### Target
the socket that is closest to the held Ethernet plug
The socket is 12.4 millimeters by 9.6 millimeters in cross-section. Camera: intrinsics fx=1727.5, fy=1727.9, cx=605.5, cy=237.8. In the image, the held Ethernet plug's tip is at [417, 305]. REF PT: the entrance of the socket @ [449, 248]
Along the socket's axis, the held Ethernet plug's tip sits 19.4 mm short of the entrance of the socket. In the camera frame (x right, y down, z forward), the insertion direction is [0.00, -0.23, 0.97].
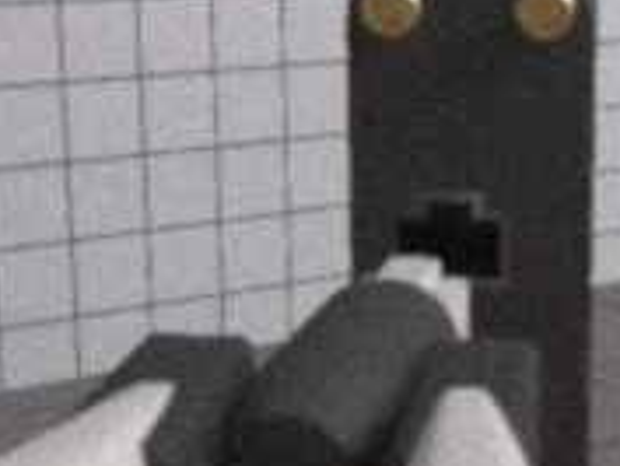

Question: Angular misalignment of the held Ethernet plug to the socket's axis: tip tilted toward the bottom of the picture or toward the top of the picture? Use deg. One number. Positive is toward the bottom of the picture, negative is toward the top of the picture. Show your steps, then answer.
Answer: Tip at [417, 305]
30 mm back along its center line: [351, 389]
If it were straight, that would be at [383, 391]
The difference has a component of 1.8 px toward the top of the picture
At about 10.18 px/mm, that's 1.8 / 10.18 = 0.2 mm
Its rear end leans asin(0.2 / 30) = 0° that way
Answer: 0

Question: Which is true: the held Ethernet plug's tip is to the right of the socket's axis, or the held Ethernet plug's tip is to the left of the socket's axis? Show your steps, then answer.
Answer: Tip at [417, 305], socket at [449, 248]
Gap along the axis ≈ 19.4 mm
Pushed straight in, it lands at [433, 262]
Its miss has a component of 15.6 px to the left
Scale that way ≈ 8.24 px/mm
Offset = 15.6 / 8.24 = 1.9 mm
Answer: Left

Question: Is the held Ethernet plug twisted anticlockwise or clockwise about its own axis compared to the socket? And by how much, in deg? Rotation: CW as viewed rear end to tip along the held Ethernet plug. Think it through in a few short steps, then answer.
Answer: Across its tip, its midline runs from [365, 303] to [468, 308]
Matched to the socket, that would run from [365, 303] to [468, 308]
So it's rolled about 0°
Answer: 0°

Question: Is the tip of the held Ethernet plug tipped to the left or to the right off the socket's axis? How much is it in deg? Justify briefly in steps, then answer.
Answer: Tip at [417, 305]
30 mm back along its center line: [351, 389]
If it were straight, that would be at [383, 391]
The difference has a component of 31.9 px to the left
At about 10.68 px/mm, that's 31.9 / 10.68 = 3.0 mm
Its rear end leans asin(3.0 / 30) = 6° that way, so its tip points to the right
Answer: Right, 6°

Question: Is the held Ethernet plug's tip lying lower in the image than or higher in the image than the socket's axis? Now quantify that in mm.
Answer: Lower, 1.7 mm

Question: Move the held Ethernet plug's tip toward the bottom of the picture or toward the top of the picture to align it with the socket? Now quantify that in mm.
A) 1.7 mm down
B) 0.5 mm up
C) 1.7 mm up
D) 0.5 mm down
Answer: C
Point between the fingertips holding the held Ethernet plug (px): [341, 402]
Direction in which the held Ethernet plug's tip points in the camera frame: [0.10, -0.22, 0.97]
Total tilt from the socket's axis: 6°
